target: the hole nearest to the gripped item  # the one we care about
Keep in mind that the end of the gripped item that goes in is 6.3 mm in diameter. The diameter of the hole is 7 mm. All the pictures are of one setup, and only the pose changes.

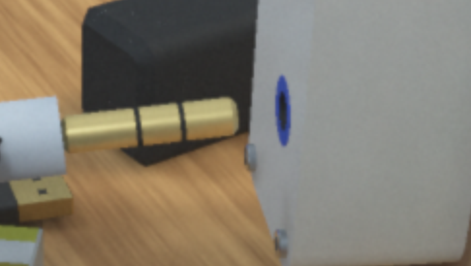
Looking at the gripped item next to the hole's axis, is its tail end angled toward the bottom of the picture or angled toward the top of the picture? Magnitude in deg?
Down, 4°
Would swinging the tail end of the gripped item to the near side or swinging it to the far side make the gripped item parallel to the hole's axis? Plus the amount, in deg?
Near side, 4°
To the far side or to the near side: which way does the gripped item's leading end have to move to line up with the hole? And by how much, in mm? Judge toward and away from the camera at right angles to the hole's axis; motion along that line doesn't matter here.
Far side, 5 mm

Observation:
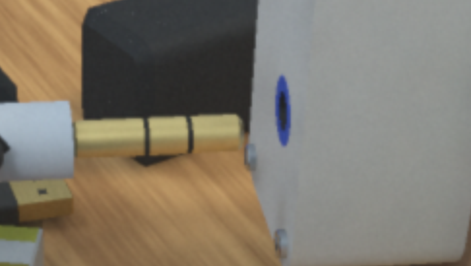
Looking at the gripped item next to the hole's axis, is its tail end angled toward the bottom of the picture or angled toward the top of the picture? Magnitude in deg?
0°
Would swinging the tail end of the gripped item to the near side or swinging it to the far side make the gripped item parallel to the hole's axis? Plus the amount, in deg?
0°

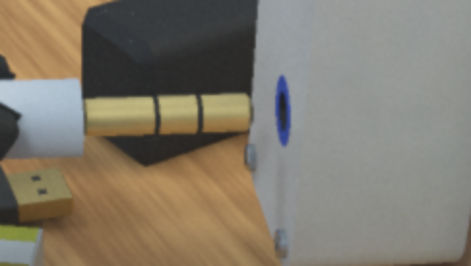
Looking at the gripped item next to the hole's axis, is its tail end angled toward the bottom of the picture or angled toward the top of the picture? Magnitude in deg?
0°
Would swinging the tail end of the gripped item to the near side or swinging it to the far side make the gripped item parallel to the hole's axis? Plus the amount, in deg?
0°
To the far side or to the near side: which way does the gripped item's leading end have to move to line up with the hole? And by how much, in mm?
0 mm

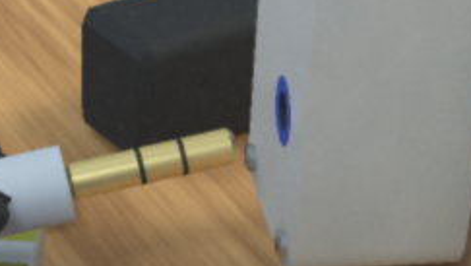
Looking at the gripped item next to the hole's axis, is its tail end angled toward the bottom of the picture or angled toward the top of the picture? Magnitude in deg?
Down, 10°
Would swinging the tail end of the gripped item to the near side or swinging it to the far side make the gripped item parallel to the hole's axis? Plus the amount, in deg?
Near side, 3°

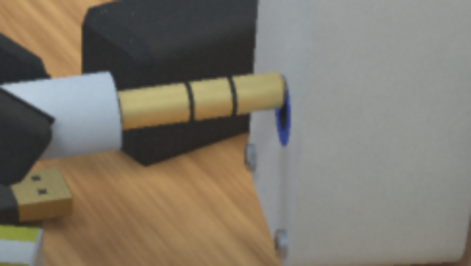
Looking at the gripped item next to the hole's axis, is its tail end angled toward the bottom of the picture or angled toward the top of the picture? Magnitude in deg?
Down, 5°
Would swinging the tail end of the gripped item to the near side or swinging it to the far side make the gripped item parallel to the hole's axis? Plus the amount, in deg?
Far side, 2°
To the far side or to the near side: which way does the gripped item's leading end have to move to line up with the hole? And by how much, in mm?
Far side, 3 mm

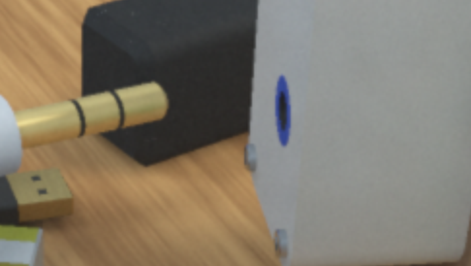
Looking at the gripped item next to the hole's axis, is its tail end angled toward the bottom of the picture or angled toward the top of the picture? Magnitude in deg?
Down, 9°
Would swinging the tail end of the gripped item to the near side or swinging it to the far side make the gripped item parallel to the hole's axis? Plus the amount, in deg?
Far side, 20°
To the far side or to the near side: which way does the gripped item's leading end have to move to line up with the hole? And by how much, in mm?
Near side, 3 mm
